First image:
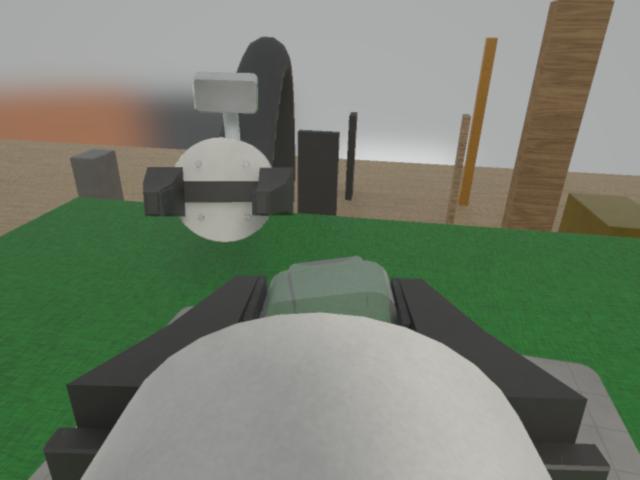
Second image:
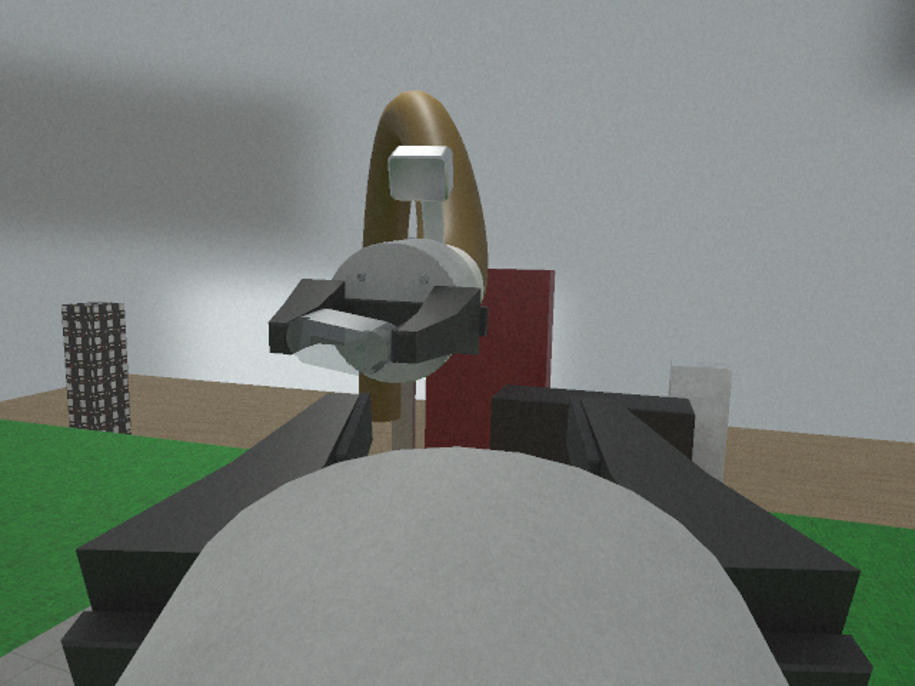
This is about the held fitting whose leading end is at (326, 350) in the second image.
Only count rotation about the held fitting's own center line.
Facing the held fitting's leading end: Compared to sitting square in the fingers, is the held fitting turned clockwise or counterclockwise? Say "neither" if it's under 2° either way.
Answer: Clockwise
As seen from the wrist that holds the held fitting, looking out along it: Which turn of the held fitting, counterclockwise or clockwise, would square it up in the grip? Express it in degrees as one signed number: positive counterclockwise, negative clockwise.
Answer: -8.8
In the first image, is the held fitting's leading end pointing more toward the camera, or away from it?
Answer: Away
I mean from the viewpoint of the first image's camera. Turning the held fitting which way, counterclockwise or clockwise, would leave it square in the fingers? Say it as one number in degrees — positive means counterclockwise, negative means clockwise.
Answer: -8.8
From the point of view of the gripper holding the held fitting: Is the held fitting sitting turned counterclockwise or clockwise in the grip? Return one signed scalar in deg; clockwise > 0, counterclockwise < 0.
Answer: -8.8
